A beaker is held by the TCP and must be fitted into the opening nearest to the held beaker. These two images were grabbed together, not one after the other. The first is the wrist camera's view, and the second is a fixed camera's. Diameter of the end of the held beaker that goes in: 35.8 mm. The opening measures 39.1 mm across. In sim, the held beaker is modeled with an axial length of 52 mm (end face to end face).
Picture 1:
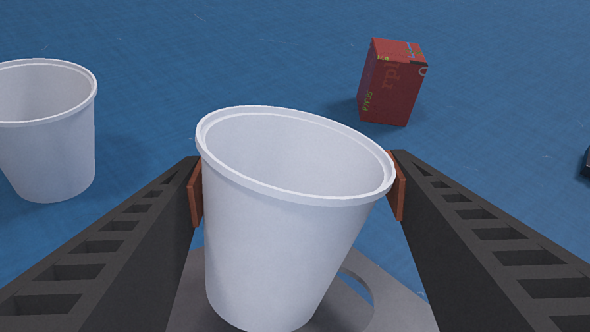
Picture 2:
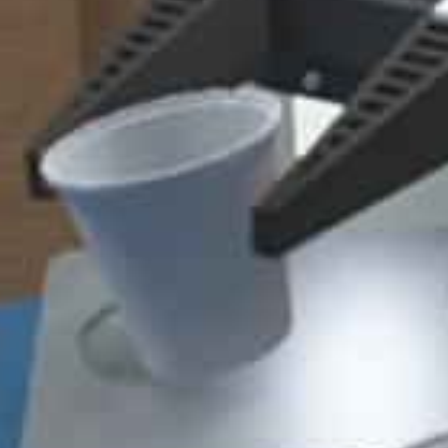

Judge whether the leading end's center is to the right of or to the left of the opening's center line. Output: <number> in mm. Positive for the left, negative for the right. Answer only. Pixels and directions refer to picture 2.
-13.0
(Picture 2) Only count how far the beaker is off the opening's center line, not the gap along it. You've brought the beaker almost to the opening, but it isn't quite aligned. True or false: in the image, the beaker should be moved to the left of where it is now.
True
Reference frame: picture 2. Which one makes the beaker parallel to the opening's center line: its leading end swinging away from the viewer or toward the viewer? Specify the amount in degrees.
away, 9.9°
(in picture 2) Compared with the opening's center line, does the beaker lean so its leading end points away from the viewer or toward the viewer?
toward
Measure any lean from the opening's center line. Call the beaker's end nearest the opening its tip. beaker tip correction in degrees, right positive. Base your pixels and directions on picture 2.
-10.4
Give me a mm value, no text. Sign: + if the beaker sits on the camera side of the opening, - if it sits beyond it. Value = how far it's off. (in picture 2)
9.4
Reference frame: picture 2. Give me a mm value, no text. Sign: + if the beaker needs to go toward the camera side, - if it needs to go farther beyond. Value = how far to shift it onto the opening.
-9.4
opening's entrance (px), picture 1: (313, 299)
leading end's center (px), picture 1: (262, 288)
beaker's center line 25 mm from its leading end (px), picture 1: (278, 225)
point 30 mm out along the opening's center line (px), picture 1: (312, 219)
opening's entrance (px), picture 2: (162, 336)
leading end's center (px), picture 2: (218, 338)
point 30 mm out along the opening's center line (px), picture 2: (153, 229)
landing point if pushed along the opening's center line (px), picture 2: (219, 354)
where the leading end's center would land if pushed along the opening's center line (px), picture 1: (263, 300)
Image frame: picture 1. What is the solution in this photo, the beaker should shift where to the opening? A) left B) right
B
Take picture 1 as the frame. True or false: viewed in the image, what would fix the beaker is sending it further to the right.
True
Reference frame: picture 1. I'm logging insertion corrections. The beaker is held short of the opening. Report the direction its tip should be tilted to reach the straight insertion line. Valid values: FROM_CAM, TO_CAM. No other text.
TO_CAM
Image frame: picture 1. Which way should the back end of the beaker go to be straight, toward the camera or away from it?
Away from the camera, by 2.9°.
